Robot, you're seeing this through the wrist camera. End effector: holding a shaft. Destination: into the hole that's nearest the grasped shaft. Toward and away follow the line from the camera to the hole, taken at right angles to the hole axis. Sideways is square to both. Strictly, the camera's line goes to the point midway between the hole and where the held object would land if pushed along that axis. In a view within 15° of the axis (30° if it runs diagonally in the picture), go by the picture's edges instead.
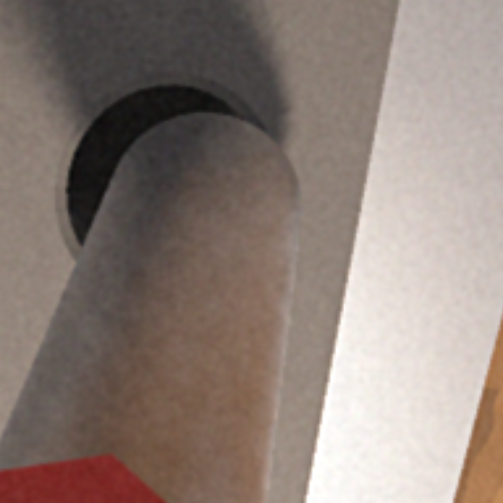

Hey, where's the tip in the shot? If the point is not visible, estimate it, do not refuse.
(205, 207)
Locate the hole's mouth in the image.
(166, 195)
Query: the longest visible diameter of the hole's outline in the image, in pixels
211 px
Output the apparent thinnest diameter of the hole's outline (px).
197 px
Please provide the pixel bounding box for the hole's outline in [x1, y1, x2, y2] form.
[66, 87, 267, 294]
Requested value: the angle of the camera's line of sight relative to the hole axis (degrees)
15 degrees
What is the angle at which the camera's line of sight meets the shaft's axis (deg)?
24 degrees
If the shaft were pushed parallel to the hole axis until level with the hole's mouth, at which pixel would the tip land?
(197, 191)
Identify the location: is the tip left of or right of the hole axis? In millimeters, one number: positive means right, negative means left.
4.9
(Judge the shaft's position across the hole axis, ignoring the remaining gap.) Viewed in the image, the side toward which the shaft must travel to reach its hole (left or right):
Left
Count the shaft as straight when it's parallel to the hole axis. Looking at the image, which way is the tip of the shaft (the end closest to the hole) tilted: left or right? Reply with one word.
right
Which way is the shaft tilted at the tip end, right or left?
Right
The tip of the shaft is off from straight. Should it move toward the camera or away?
away
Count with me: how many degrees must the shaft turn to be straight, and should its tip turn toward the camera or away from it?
2 degrees, away from the camera.
